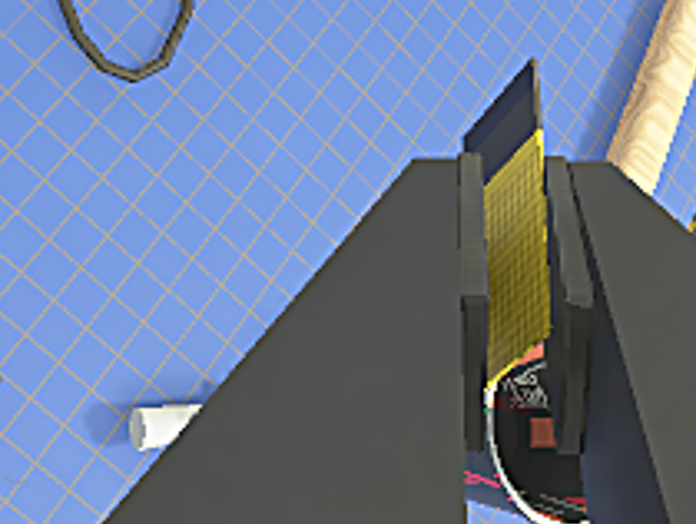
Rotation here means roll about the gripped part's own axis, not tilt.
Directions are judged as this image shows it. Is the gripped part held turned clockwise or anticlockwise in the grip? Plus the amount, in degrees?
28° clockwise
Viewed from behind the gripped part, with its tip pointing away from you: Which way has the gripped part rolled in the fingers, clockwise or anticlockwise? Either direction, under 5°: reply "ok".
clockwise
